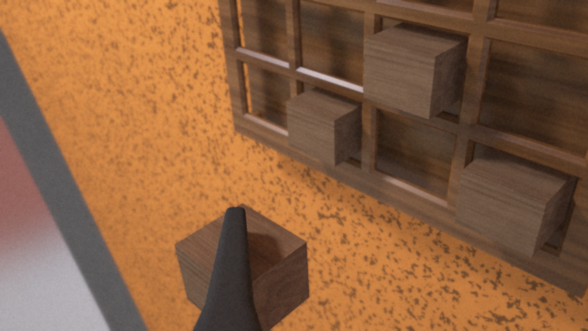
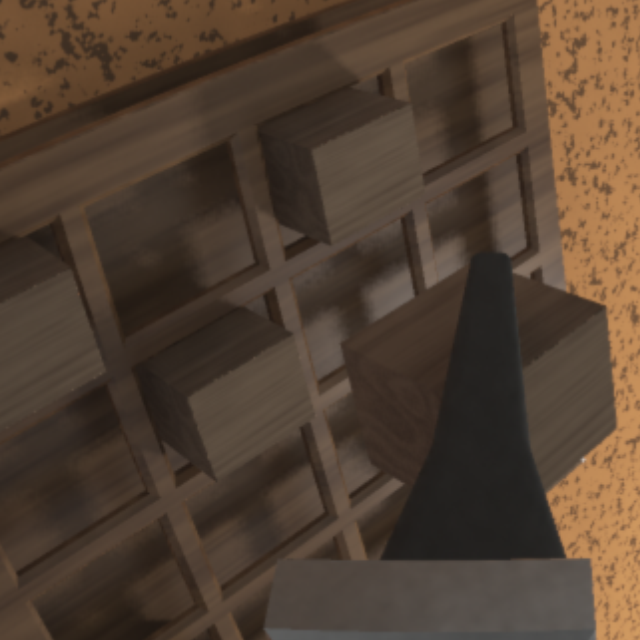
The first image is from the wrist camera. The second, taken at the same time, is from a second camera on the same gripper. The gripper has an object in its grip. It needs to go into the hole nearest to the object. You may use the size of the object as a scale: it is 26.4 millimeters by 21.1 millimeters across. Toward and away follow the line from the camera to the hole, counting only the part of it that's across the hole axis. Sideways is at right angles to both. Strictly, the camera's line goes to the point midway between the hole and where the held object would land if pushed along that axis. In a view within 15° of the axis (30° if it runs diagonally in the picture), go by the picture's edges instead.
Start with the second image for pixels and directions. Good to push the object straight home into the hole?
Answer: Yes. It's lined up and straight, so guide it straight in.
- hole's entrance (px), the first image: (408, 155)
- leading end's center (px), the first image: (275, 249)
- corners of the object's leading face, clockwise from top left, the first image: (242, 202), (307, 241), (310, 296), (249, 255)
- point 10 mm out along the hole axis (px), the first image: (392, 166)
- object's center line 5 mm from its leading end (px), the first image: (263, 257)
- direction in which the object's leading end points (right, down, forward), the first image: [0.70, -0.42, 0.58]
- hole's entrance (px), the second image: (180, 240)
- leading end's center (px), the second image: (422, 360)
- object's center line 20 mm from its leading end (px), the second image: (525, 407)
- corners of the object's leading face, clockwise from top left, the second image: (339, 342), (475, 258), (493, 374), (369, 463)
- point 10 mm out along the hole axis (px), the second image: (207, 254)
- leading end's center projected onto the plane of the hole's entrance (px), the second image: (180, 240)
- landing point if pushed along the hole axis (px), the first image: (408, 155)
